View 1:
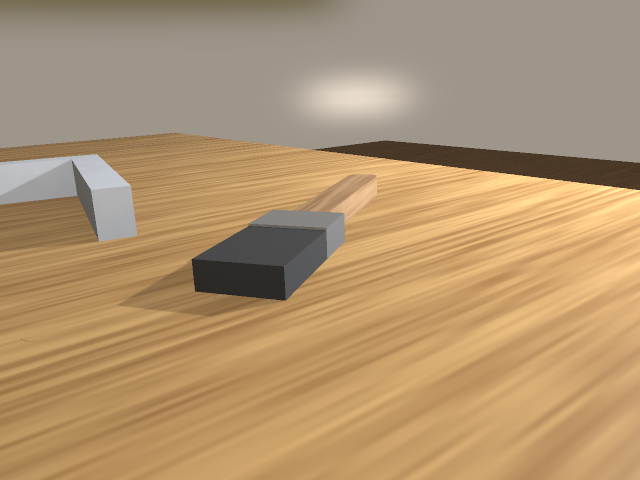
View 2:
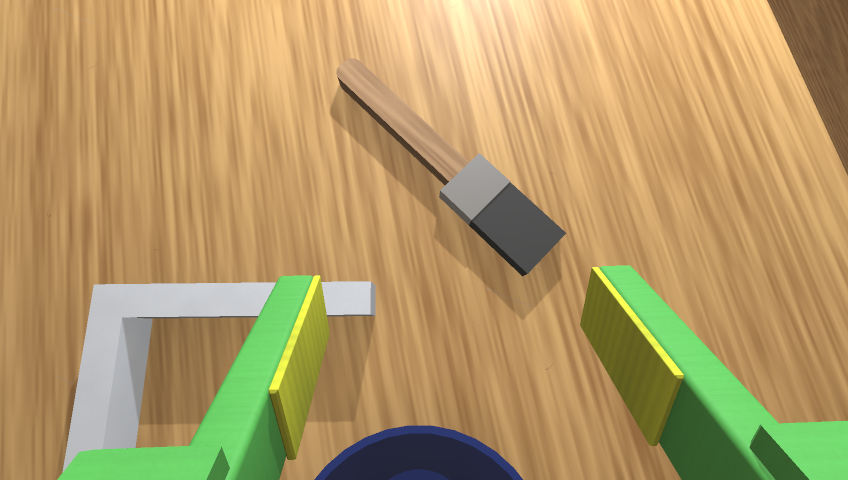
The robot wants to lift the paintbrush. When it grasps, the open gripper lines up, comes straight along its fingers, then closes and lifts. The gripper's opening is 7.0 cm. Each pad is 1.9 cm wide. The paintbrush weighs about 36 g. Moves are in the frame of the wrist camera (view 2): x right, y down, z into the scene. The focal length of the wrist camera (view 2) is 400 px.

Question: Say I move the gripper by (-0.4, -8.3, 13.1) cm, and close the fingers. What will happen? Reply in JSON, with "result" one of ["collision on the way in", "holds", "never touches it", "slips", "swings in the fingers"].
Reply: {"result": "never touches it"}
